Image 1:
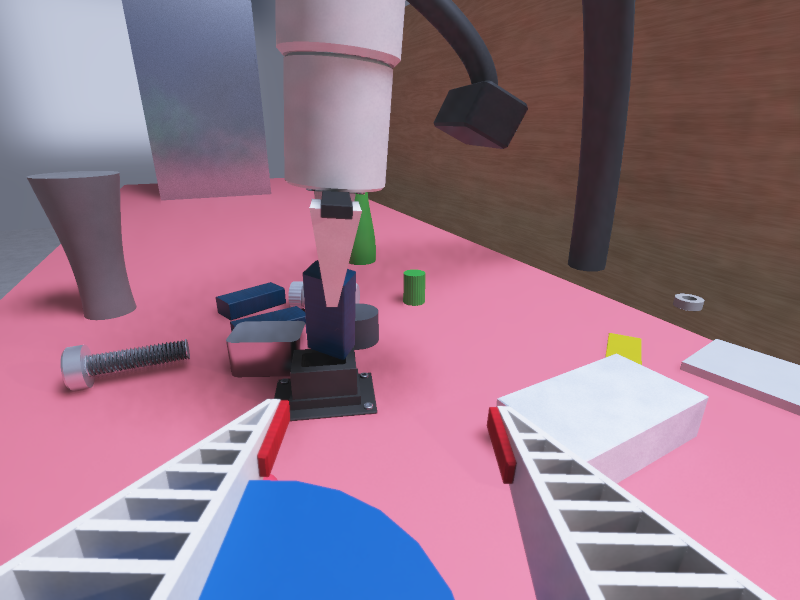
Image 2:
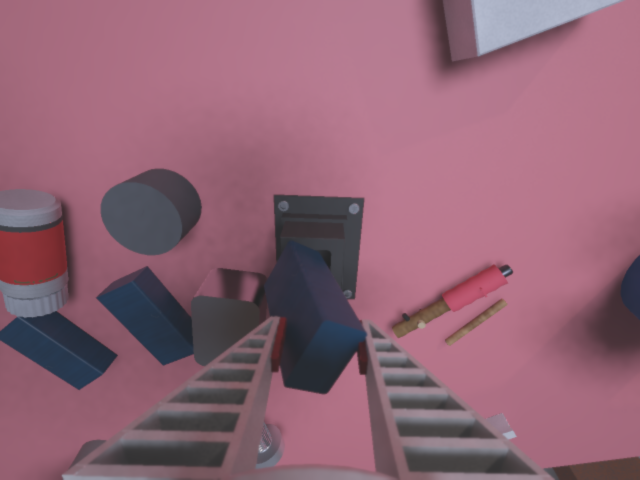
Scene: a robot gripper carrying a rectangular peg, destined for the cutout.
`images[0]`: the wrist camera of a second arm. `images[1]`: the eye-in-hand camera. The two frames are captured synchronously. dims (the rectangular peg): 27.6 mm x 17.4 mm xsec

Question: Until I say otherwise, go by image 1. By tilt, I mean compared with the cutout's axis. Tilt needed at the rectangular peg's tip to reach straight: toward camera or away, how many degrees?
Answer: Toward, 17°
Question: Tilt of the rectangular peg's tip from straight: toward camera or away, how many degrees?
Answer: Away, 17°
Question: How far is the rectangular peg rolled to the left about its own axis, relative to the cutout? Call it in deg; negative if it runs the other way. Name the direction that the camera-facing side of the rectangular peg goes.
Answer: 29
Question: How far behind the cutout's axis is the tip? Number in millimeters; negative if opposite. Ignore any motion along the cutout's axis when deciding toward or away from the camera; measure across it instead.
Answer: 9.3
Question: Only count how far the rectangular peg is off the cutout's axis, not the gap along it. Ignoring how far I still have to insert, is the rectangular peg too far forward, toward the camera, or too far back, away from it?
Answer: It's too far back.
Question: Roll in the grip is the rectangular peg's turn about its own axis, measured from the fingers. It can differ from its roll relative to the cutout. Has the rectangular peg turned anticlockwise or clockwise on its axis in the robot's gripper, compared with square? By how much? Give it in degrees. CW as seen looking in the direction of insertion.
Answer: Clockwise, 29 degrees
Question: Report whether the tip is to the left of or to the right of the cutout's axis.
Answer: Right
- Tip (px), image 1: [331, 345]
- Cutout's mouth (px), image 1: [323, 358]
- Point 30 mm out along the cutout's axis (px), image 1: [320, 316]
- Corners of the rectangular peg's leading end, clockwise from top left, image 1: [319, 331], [355, 343], [343, 360], [306, 347]
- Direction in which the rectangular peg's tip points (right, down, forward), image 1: [-0.08, 0.79, 0.61]
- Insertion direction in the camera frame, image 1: [0.00, 0.93, 0.37]
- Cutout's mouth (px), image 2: [311, 274]
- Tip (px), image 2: [291, 269]
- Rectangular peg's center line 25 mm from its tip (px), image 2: [302, 299]
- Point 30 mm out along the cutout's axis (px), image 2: [308, 313]
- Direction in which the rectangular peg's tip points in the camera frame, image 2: [-0.28, -0.41, 0.87]
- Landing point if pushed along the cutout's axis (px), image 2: [292, 265]
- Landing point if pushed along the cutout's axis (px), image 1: [331, 351]
